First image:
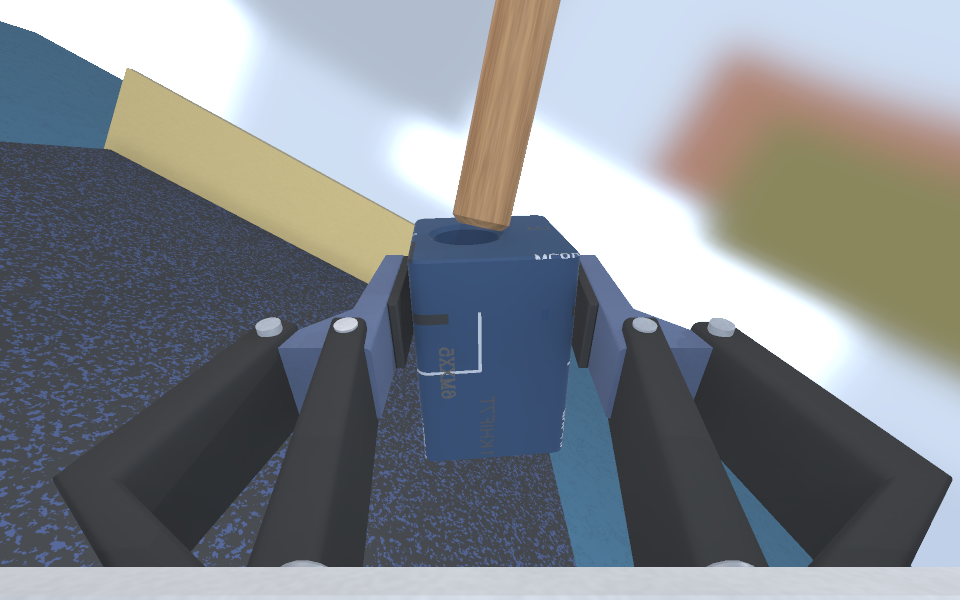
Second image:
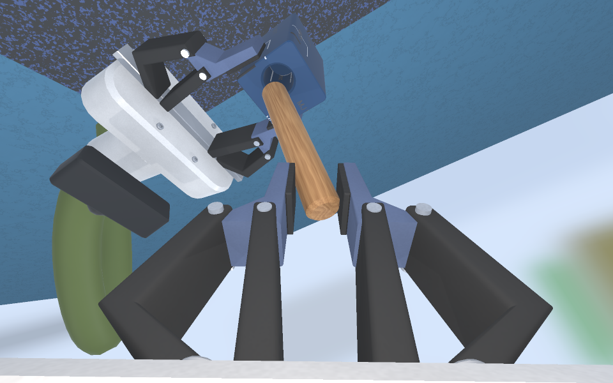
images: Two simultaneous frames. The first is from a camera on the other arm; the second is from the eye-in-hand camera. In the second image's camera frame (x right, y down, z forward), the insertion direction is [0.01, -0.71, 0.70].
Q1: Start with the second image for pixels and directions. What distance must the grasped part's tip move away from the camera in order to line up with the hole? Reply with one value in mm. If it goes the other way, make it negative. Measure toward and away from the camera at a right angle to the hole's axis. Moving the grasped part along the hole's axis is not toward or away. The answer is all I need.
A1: -6.3
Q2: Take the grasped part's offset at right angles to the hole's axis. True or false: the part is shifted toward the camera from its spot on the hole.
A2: False
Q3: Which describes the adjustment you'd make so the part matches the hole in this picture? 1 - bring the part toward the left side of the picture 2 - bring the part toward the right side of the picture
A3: 2
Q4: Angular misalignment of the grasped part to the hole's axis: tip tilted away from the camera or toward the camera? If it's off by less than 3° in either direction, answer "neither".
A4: neither
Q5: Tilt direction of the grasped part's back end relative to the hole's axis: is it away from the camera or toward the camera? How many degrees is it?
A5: away, 0.2°
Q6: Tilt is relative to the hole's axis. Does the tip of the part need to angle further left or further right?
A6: Further right
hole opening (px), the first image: x=466, y=233
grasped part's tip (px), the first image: x=479, y=226
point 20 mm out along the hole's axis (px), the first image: x=464, y=158
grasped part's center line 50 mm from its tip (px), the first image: x=523, y=21
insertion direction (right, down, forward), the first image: [0.01, 0.91, 0.42]
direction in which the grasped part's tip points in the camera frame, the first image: [-0.21, 0.96, 0.19]
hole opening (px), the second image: x=278, y=80
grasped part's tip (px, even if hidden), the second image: x=273, y=92
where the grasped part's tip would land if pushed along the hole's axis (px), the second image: x=274, y=89
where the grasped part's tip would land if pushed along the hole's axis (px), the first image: x=479, y=238
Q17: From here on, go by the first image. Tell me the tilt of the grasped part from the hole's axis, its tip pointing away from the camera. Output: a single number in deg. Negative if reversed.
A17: -13.3
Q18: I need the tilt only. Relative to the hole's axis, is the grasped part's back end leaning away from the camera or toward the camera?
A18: away
